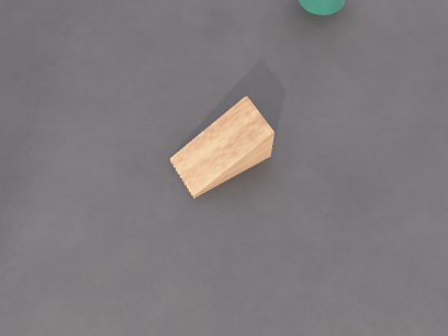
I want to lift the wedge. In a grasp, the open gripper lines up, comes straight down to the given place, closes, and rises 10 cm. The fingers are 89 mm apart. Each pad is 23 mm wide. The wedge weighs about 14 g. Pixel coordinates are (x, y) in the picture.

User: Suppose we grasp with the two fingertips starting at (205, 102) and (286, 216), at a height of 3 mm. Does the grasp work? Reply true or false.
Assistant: true
